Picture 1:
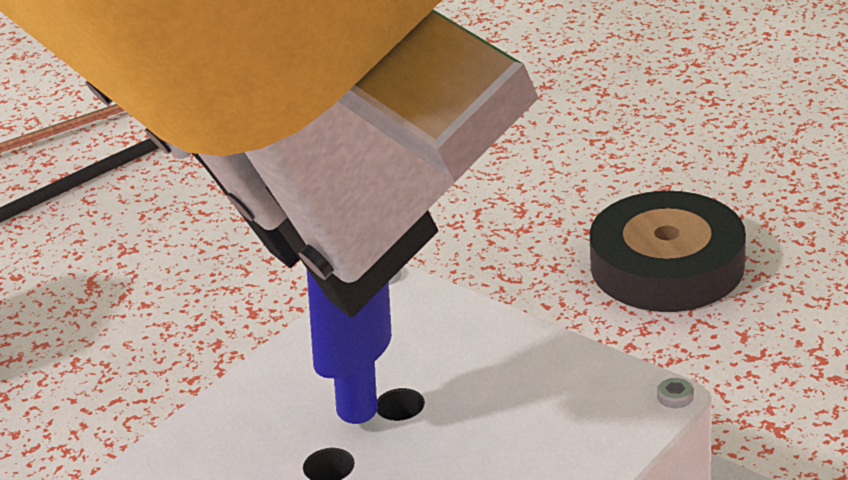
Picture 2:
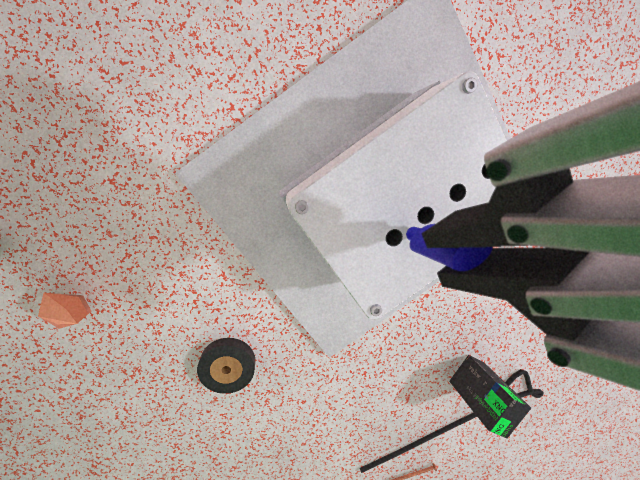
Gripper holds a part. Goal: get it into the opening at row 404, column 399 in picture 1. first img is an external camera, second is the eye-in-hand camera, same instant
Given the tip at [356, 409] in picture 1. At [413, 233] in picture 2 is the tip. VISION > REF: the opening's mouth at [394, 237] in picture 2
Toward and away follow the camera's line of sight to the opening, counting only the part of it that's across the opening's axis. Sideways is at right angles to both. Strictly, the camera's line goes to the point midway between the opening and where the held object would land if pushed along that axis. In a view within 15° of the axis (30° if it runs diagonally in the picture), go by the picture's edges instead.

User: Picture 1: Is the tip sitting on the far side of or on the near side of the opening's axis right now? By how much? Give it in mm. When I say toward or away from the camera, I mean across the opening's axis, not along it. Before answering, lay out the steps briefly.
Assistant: Picture 1: tip at [356, 409], opening at [399, 404]
Picture 2: tip at [413, 233], opening at [394, 237]
Let g be the gap along the axis, d the offset away from picture 1's camera, and s the offset to the right in picture 1
s ≈ -6.9 mm
In picture 1 it looks 0.0 mm out along the axis: 0.77 g + 0.64 d + 0.01 s = 0.0
In picture 2 it looks -5.9 mm across the axis (down is positive): 0.92 d + 0.39 s = -5.9
Solving: g = 3.0 mm, d = -3.5 mm
=> 3.5 mm to the near side

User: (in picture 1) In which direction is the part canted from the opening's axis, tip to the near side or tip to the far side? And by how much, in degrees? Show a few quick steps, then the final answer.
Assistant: Tip at [356, 409]
10 mm back along its center line: [353, 363]
If it were straight, that would be at [349, 360]
The difference has a component of 3.7 px to the near side
At about 4.04 px/mm, that's 3.7 / 4.04 = 0.9 mm
Its rear end leans asin(0.9 / 10) = 5° that way, so its tip points to the far side
=> 5° to the far side

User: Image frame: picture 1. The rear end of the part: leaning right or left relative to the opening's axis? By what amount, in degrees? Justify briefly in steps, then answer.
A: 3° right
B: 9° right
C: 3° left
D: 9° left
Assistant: Tip at [356, 409]
10 mm back along its center line: [353, 363]
If it were straight, that would be at [349, 360]
The difference has a component of 3.8 px right
At about 6.5 px/mm, that's 3.8 / 6.5 = 0.6 mm
Its rear end leans asin(0.6 / 10) = 3° that way, so its tip points left
=> A
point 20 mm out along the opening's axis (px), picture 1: [387, 305]
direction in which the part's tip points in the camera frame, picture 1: [0.02, 0.77, 0.64]
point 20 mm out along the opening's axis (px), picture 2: [413, 249]
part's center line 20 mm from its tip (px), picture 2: [433, 240]
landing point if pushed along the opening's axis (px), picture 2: [410, 232]
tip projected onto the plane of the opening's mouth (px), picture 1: [358, 424]

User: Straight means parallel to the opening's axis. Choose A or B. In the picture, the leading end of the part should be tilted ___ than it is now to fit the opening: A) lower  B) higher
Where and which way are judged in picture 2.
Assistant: B
